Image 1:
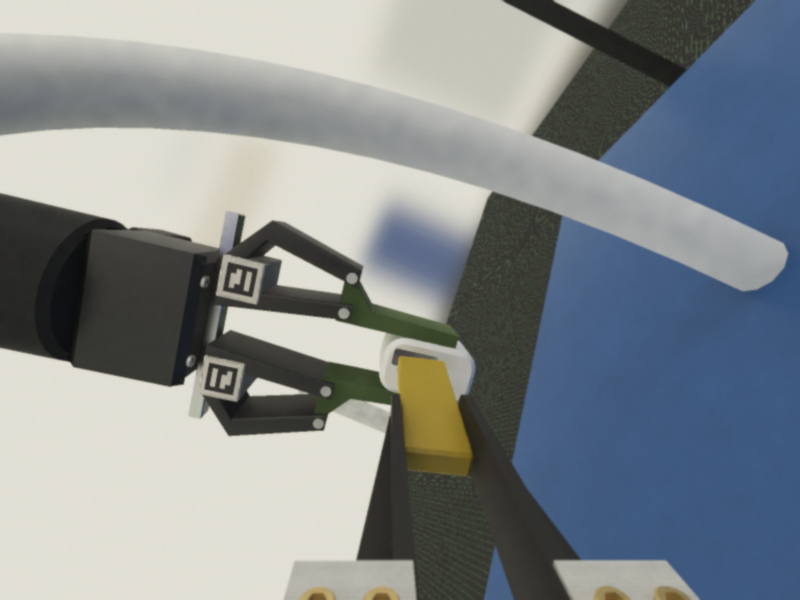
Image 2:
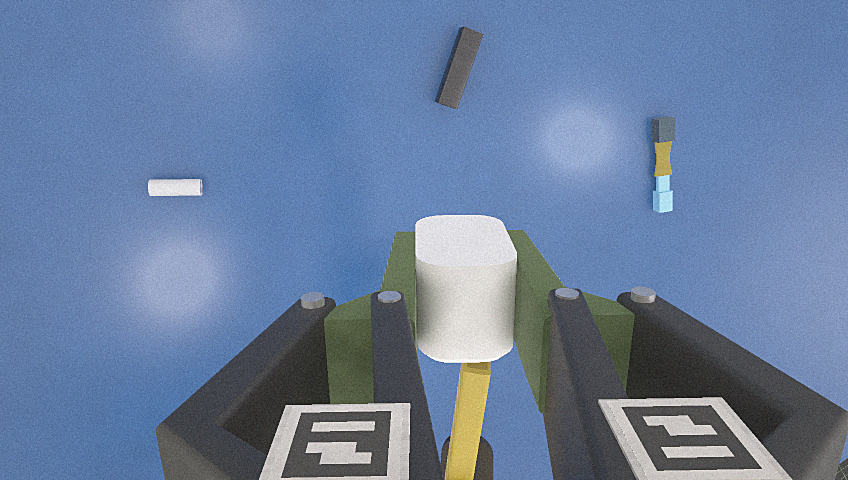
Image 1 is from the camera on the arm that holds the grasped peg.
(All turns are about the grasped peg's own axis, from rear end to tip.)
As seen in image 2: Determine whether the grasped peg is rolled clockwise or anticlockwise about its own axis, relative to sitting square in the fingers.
anticlockwise
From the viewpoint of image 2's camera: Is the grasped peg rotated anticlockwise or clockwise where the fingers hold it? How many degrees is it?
anticlockwise, 6°
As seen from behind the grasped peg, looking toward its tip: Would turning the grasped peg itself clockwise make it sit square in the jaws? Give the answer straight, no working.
no
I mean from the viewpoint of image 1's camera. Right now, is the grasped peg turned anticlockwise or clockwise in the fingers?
clockwise
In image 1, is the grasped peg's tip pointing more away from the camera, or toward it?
away
